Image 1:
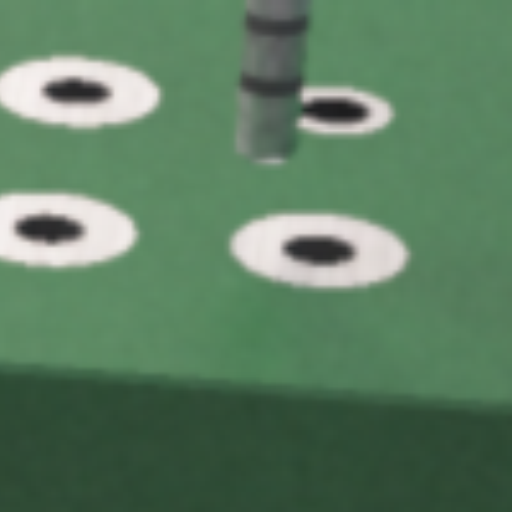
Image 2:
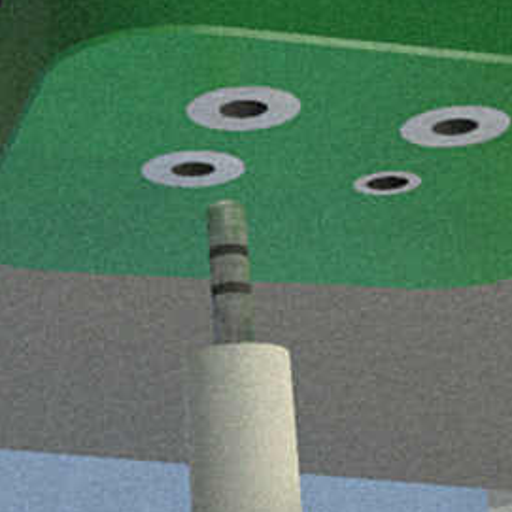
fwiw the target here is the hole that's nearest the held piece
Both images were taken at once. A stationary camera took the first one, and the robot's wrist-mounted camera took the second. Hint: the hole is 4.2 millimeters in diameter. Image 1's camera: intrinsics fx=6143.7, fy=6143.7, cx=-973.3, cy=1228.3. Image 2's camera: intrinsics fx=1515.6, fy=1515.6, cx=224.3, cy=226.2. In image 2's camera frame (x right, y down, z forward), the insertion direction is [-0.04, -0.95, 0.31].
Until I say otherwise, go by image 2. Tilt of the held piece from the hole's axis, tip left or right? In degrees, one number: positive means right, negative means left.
-1
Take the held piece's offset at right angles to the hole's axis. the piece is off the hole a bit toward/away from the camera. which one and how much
toward, 2.8 mm
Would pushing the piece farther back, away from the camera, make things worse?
No
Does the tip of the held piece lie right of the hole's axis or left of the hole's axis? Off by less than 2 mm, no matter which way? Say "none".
Right
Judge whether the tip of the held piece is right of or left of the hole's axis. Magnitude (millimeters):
Right, 2.8 mm
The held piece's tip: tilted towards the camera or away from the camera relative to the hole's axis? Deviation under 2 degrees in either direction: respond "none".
none
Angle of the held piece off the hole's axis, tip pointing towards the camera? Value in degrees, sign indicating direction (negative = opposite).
-1
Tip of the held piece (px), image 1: [265, 156]
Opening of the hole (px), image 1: [319, 250]
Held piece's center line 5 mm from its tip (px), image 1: [272, 71]
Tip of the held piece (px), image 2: [225, 205]
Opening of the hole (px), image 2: [193, 169]
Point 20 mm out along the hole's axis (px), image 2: [200, 381]
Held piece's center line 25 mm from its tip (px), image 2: [244, 482]
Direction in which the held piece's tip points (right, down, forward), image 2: [-0.06, -0.95, 0.32]
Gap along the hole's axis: 4.6 mm
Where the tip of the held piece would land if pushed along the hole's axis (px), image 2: [223, 157]
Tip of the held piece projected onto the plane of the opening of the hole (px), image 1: [257, 232]
